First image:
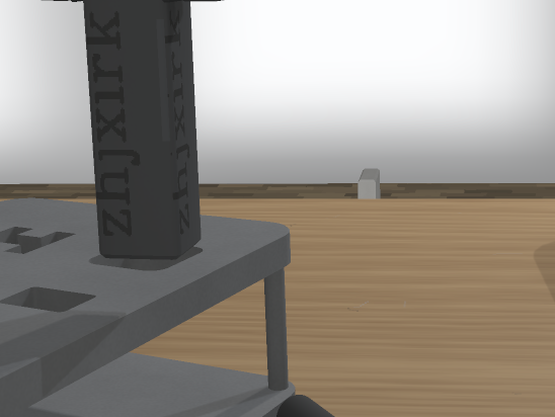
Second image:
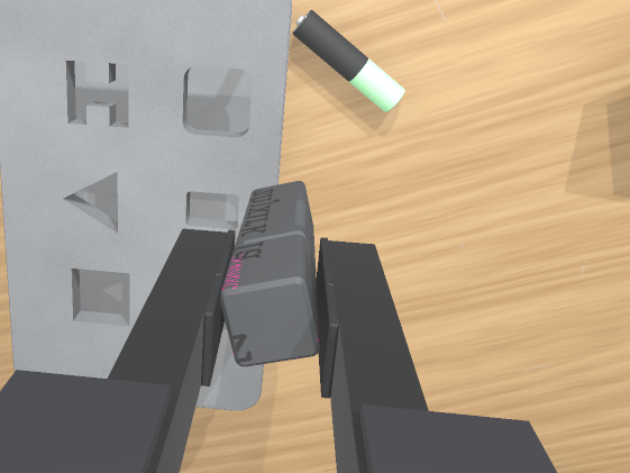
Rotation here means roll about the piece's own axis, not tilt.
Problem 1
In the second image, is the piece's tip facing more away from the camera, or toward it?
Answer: away
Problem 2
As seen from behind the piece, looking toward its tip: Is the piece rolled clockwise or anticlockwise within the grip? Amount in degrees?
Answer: 16° anticlockwise
